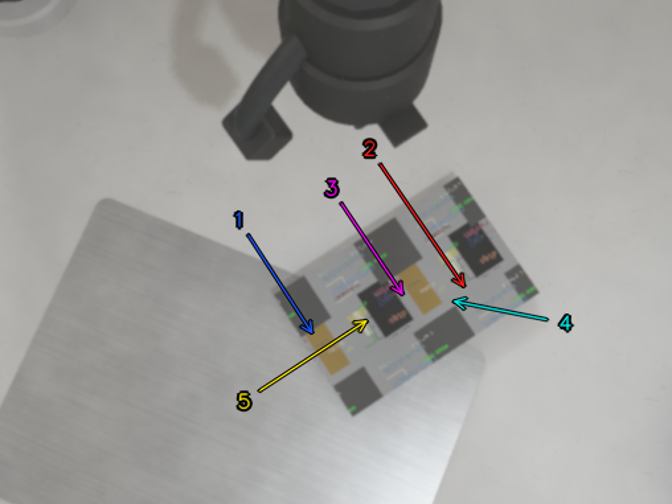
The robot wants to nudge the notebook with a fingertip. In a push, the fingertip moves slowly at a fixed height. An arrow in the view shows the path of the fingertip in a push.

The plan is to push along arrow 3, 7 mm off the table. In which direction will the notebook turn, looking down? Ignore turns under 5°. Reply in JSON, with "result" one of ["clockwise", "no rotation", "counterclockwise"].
{"result": "no rotation"}

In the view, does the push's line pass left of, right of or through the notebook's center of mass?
Through it

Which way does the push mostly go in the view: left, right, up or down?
down

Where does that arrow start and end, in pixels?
From (341, 203) to (402, 293)
